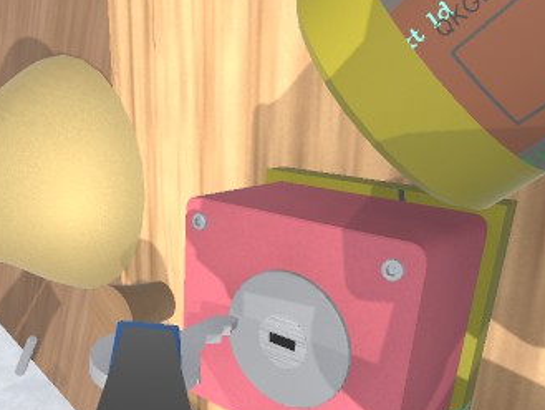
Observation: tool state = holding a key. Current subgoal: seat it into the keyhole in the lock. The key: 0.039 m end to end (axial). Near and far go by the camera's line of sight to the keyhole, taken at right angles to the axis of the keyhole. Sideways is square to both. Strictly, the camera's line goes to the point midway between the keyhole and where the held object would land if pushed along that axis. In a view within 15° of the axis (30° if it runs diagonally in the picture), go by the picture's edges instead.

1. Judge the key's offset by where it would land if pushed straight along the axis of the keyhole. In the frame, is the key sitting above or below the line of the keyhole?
Above

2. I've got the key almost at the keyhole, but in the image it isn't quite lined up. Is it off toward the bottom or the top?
top

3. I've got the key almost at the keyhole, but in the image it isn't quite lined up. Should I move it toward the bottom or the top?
bottom

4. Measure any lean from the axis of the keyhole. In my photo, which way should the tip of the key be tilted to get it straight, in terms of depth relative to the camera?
Toward the camera

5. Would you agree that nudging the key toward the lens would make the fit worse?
No

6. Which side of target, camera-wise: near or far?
Far.

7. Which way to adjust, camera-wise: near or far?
Near.
